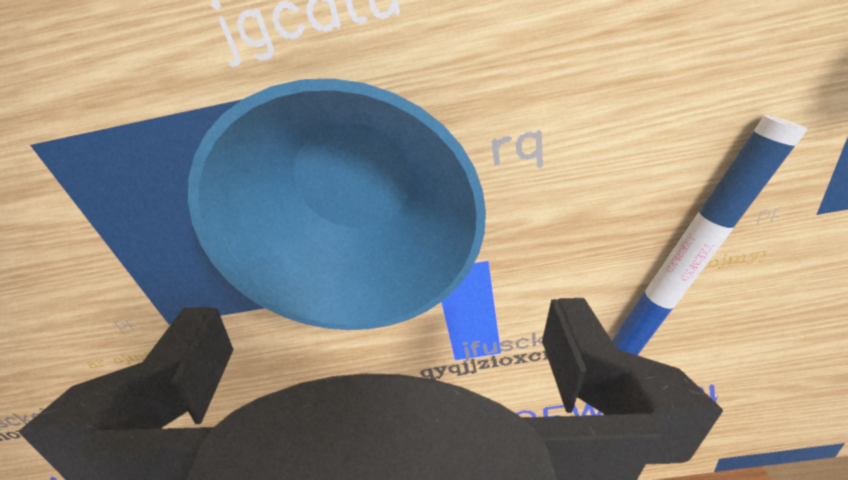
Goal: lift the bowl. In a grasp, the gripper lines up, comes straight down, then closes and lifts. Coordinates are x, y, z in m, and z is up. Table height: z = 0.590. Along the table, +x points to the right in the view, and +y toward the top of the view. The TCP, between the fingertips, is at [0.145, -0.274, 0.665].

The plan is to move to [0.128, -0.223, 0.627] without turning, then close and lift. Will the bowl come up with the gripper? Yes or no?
Yes

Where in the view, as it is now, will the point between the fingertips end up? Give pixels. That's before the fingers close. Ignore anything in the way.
[333, 138]

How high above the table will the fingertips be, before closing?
0.037 m
